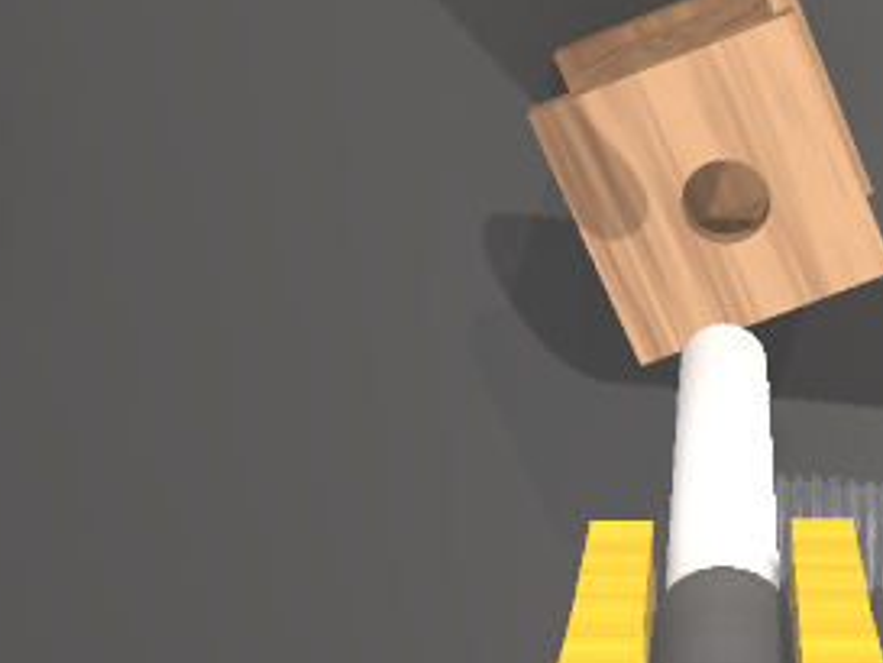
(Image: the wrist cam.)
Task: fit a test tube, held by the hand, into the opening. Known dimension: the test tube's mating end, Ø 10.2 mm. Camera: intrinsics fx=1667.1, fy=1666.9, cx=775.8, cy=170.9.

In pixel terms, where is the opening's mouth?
[725, 202]

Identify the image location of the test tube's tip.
[723, 360]

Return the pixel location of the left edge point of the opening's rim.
[681, 202]

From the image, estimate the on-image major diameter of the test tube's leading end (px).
77 px

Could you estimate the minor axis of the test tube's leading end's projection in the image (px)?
70 px

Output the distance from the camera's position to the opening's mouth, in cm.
20.4 cm

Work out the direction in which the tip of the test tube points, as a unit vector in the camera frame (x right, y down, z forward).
[-0.03, -0.30, 0.95]

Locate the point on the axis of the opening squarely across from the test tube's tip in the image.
[725, 232]

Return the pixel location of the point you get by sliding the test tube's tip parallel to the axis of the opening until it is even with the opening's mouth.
[723, 324]

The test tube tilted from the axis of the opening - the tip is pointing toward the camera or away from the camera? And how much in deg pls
0 degrees

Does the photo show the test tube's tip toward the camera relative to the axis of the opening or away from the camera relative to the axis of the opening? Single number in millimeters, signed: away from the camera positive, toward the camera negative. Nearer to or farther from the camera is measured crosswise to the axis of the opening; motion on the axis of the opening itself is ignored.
+16.1

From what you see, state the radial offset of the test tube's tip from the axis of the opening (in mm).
16.2 mm

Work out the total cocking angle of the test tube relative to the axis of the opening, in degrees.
0 degrees
